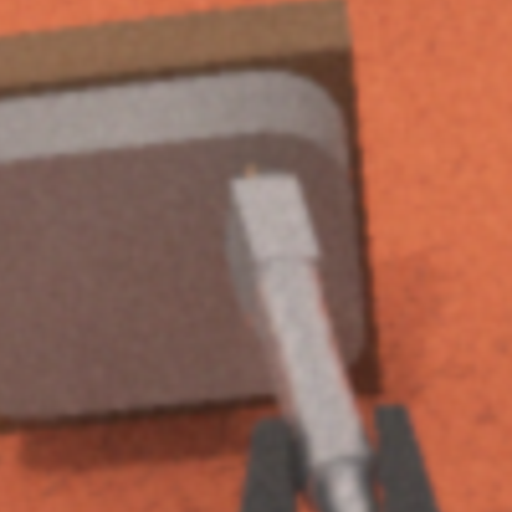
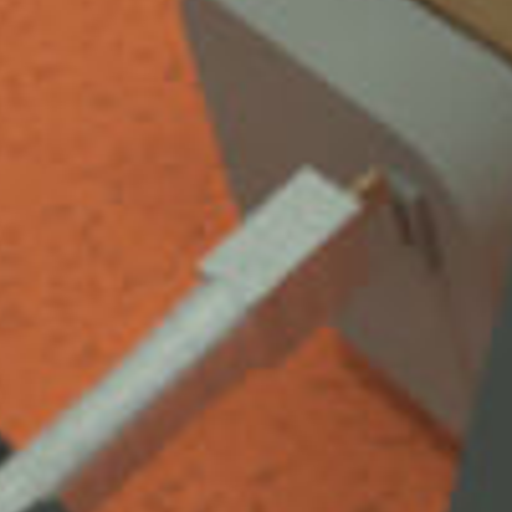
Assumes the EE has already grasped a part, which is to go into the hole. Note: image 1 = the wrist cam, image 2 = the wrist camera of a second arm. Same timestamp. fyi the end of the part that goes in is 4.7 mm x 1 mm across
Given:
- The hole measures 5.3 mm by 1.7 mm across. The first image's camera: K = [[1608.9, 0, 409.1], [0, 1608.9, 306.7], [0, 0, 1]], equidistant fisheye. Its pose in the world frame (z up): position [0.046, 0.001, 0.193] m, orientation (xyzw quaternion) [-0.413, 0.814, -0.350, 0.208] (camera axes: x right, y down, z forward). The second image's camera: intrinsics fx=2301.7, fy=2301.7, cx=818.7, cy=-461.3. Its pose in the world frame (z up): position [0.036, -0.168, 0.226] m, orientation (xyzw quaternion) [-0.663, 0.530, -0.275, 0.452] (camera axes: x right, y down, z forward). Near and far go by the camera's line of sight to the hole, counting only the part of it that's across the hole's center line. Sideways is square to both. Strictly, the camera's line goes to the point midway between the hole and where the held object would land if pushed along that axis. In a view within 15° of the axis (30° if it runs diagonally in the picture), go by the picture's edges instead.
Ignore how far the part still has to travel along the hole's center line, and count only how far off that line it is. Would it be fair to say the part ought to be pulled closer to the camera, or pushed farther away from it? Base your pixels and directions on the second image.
pushed
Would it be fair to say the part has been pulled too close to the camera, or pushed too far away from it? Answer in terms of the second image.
pulled
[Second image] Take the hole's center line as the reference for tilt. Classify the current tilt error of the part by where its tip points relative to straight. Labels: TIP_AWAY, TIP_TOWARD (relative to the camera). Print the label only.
TIP_AWAY
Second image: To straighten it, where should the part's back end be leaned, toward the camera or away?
It should be leaned away from the camera.
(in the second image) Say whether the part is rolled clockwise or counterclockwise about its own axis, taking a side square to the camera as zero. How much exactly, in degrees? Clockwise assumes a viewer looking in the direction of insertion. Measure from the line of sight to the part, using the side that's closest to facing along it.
Hard to tell from this view: probably between 5 degrees clockwise and 44 degrees counterclockwise. I'd look again from closer, or from another side.
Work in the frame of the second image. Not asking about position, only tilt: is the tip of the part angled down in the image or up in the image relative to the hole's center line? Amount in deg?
9 degrees up
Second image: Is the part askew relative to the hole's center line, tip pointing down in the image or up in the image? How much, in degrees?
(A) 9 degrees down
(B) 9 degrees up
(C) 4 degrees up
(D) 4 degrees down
B
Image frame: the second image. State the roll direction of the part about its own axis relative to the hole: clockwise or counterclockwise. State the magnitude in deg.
Unclear from this view: somewhere between 23 degrees clockwise and 12 degrees counterclockwise. I'd look again from closer, or from another side.
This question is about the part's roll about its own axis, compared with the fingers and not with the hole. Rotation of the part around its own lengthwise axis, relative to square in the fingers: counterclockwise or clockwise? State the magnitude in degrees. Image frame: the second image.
Can't tell exactly from this view: probably between 39 degrees clockwise and 5 degrees clockwise. A closer look or another angle would help.
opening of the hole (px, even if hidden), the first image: (264, 211)
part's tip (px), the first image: (250, 181)
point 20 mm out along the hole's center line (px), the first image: (270, 325)
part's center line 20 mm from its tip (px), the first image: (284, 298)
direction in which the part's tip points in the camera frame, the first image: [-0.26, -0.68, 0.68]
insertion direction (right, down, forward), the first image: [-0.10, -0.66, 0.74]
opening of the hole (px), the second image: (403, 224)
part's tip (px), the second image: (384, 182)
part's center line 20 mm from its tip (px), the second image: (224, 328)
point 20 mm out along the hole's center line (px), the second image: (222, 348)
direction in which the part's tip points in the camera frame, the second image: [0.59, -0.47, 0.66]
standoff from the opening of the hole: 0 mm
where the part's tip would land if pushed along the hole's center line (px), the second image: (386, 180)
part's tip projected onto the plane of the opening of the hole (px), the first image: (250, 180)
